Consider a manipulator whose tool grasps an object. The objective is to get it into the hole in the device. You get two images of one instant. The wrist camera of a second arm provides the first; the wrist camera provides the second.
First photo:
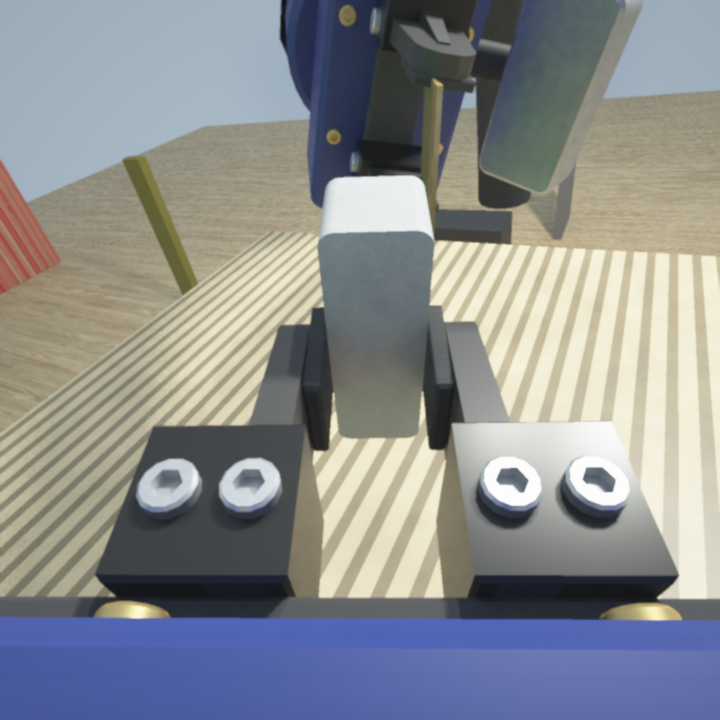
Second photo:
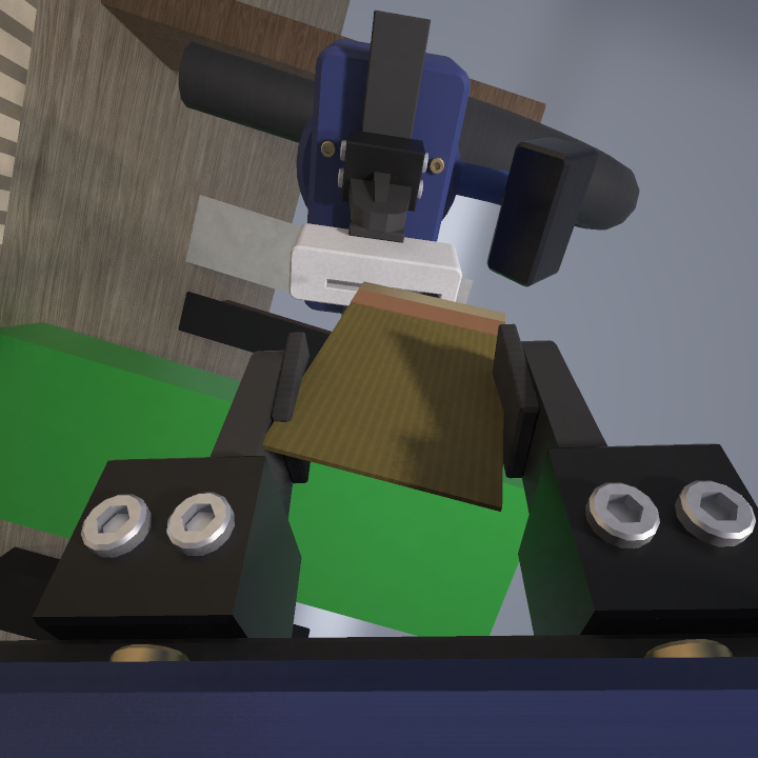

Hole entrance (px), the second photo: (383, 291)
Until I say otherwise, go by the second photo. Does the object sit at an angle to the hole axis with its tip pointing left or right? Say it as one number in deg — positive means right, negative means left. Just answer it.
+11
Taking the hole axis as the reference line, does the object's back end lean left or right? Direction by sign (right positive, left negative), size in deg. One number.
-11
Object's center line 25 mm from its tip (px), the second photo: (413, 363)
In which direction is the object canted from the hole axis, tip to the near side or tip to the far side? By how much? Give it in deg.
5° to the far side
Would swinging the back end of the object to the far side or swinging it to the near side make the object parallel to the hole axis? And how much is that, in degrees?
5° to the far side
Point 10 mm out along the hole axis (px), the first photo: (367, 251)
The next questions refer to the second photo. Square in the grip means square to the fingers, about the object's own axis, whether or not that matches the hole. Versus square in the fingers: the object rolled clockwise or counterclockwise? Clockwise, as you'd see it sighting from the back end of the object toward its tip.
Clockwise
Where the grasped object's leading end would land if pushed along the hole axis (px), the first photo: (452, 239)
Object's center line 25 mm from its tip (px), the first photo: (428, 144)
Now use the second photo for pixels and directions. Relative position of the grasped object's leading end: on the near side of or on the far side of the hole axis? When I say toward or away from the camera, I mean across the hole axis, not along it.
Near side
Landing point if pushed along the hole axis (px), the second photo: (425, 244)
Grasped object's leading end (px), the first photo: (435, 165)
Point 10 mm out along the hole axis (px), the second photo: (383, 310)
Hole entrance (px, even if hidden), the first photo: (367, 282)
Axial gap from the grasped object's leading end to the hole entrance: 0.0283 m
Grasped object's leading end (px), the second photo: (433, 299)
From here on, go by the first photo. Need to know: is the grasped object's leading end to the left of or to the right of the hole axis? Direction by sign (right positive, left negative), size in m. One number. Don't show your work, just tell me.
+0.0149
